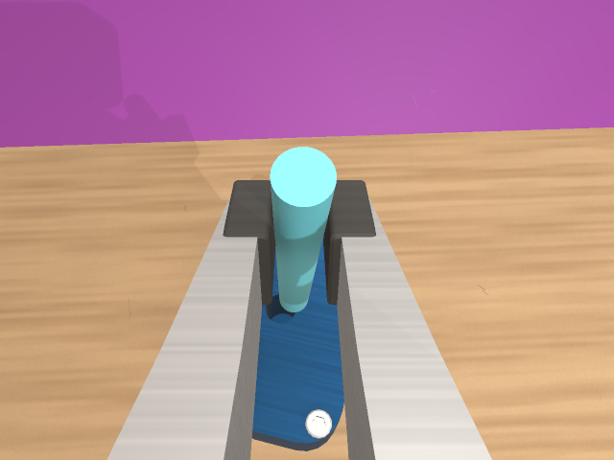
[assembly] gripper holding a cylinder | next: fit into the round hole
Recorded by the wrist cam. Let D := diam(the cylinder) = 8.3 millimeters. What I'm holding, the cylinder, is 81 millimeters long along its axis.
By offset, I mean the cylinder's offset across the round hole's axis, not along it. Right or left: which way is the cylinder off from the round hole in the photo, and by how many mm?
Right, 4.0 mm
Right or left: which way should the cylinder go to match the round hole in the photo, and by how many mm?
Left, 4.0 mm
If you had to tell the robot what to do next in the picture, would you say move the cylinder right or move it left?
I'd say move it left.
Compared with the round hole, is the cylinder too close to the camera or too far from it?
Too far
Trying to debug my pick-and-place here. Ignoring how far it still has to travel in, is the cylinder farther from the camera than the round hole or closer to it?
Farther
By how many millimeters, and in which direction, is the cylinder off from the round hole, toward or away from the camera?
1.3 mm away from the camera
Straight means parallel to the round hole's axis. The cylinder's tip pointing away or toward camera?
away
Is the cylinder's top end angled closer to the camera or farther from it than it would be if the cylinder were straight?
It's angled closer to the camera.
